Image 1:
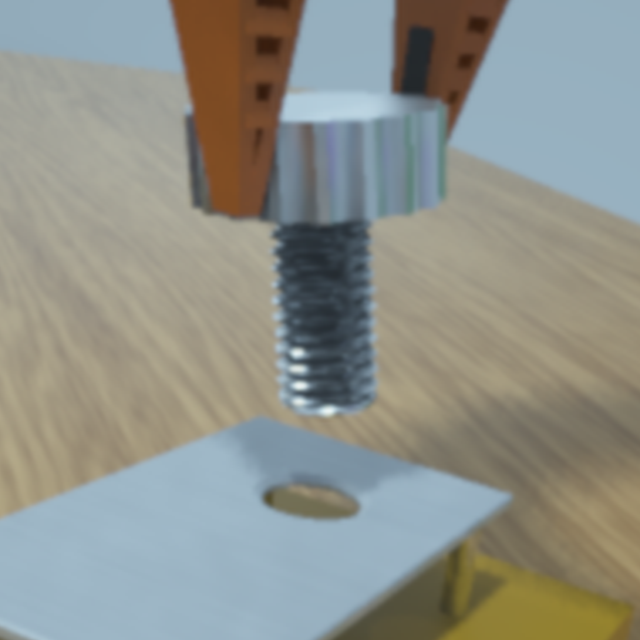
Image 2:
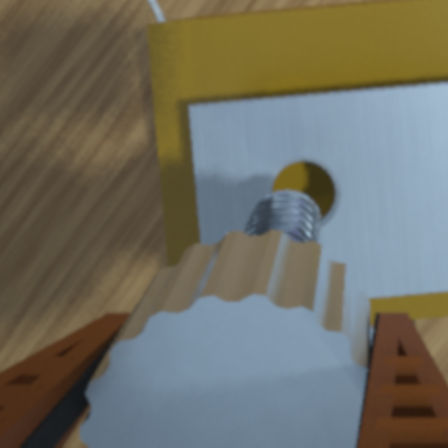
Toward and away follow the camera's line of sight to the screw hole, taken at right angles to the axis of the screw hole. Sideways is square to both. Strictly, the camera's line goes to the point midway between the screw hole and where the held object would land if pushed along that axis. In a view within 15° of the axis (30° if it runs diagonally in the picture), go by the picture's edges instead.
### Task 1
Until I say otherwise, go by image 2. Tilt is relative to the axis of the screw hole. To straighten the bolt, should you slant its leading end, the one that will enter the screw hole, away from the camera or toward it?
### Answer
away
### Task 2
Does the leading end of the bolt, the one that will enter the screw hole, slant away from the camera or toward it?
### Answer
toward
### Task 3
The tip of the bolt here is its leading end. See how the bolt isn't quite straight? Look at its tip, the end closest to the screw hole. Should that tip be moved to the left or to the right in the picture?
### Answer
Right
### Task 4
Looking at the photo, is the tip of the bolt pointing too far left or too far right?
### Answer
It's pointing too far left.
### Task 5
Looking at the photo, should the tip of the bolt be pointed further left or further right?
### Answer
It should be pointed further right.
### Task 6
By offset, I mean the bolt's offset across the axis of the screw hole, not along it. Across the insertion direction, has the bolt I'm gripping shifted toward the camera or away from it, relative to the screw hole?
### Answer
It has shifted toward the camera.
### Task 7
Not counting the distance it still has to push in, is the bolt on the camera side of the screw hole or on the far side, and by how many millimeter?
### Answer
On the camera side, 1 mm.
